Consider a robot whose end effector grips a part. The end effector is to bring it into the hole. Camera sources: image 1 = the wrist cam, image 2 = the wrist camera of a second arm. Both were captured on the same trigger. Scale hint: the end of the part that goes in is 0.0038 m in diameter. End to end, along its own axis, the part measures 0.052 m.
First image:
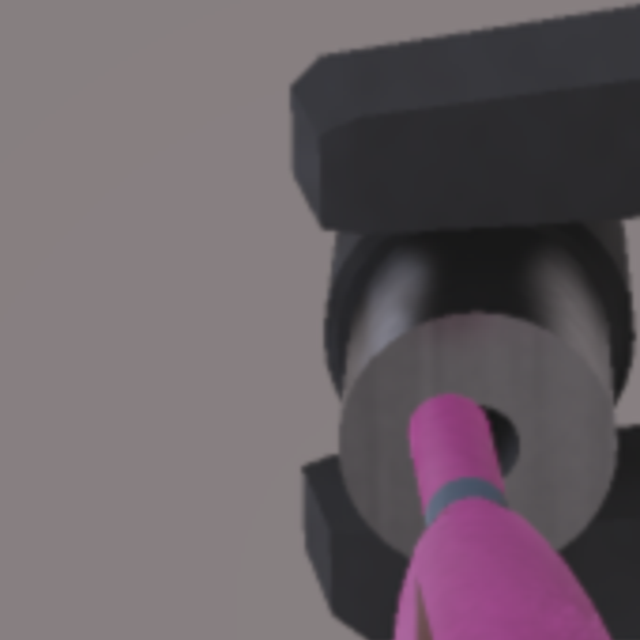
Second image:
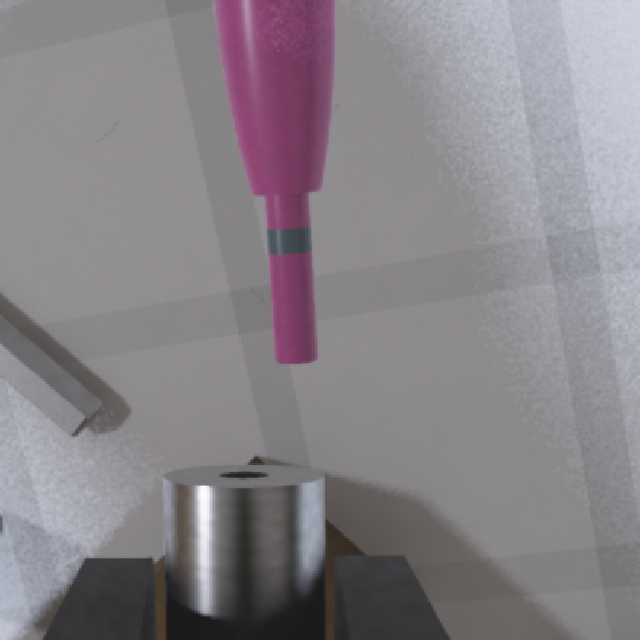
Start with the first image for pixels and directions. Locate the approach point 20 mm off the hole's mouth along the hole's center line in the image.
(474, 605)

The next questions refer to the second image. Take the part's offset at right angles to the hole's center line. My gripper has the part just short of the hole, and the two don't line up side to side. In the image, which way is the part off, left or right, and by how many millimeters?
Right, 4.7 mm

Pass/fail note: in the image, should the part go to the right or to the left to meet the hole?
To the left

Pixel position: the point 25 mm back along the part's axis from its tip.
(279, 66)

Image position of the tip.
(296, 360)

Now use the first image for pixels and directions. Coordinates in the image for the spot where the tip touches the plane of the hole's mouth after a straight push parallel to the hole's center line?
(450, 358)

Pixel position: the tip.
(448, 429)

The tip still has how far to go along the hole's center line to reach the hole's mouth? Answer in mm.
9.9 mm

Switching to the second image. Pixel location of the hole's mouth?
(243, 475)

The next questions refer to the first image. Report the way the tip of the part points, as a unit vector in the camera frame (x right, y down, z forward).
[-0.10, -0.46, 0.88]

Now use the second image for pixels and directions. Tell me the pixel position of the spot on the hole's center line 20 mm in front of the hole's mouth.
(242, 245)

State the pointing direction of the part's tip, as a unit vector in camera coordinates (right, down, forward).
[0.07, 0.97, 0.23]

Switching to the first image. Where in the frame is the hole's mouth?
(477, 445)

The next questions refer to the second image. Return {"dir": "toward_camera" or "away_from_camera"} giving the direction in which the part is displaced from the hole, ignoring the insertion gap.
{"dir": "away_from_camera"}

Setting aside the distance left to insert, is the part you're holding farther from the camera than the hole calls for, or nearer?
Farther

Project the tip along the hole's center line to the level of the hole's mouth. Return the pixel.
(297, 472)

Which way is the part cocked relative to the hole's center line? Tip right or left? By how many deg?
Right, 3°

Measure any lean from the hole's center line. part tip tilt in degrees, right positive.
3

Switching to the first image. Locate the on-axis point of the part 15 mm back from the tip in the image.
(479, 569)

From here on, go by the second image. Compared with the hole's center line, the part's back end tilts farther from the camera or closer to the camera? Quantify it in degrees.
Closer, 6°

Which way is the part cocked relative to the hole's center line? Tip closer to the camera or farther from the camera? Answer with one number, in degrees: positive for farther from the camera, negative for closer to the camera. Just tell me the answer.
6

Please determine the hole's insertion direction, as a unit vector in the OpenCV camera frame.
[0.01, 0.99, 0.13]

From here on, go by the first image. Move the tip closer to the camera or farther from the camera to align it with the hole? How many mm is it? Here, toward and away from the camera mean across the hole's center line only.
Farther, 4.7 mm
